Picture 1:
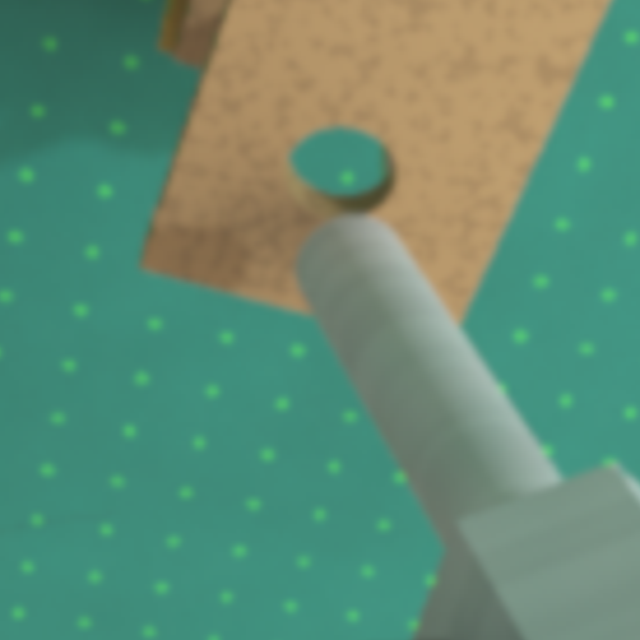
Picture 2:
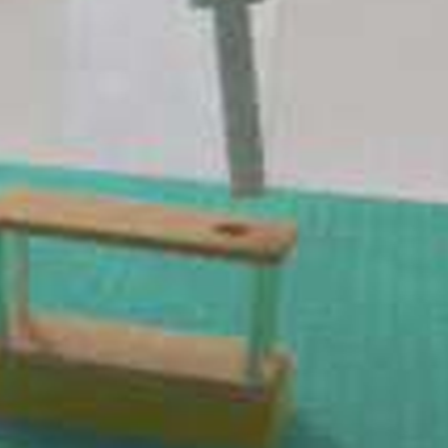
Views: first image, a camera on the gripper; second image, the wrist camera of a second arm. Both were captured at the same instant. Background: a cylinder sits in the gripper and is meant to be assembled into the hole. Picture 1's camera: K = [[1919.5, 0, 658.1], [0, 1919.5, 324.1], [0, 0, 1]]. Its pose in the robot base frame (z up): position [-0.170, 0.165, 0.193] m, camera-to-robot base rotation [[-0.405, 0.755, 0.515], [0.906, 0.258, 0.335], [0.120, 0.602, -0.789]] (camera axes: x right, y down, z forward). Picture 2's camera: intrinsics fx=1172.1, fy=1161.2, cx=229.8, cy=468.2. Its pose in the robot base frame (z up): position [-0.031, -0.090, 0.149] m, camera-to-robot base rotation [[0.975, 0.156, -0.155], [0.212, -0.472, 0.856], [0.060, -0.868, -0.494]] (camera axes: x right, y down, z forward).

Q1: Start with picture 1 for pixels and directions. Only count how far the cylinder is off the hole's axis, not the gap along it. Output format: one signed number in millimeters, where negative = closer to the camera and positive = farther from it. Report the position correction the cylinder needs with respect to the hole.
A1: -4

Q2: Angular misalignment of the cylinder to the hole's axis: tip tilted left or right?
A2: left

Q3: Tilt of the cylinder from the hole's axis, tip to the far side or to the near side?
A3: far side

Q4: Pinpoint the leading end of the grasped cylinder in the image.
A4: [348, 264]

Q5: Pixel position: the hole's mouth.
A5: [341, 173]

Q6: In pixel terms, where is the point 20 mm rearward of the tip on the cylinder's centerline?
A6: [424, 385]

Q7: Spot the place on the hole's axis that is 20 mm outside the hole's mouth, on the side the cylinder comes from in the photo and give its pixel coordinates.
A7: [338, 316]

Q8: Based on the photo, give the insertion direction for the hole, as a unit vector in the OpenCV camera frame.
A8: [-0.12, -0.60, 0.79]

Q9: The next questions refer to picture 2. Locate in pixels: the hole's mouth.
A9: [232, 229]

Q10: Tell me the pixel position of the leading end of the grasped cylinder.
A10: [249, 199]

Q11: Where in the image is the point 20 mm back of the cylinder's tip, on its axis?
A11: [241, 116]

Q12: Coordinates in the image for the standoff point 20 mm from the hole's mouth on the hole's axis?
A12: [237, 151]

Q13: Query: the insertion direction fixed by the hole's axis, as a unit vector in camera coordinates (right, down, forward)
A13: [-0.06, 0.87, 0.49]

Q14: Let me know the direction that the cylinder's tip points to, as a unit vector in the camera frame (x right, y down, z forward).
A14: [0.10, 0.96, 0.24]

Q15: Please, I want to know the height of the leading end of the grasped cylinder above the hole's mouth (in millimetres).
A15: 8

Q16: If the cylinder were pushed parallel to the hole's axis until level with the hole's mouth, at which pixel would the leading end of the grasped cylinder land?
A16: [247, 229]

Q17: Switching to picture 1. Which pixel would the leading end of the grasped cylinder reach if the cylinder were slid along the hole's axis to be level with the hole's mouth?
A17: [349, 210]
